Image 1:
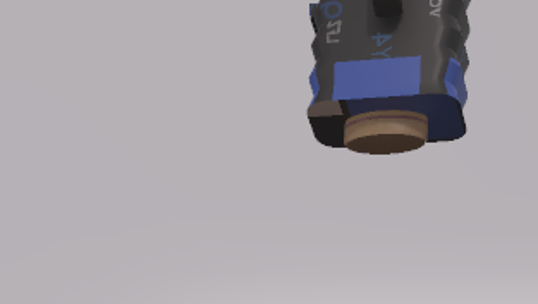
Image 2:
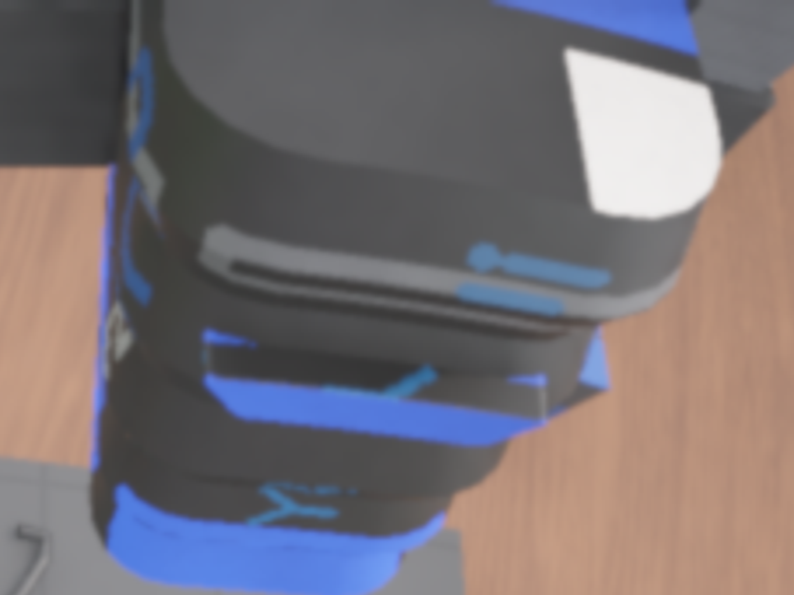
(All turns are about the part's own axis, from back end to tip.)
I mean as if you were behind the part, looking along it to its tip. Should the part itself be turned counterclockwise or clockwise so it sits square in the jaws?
Counterclockwise
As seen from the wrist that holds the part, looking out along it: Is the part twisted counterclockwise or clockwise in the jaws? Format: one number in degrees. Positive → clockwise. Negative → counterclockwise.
4
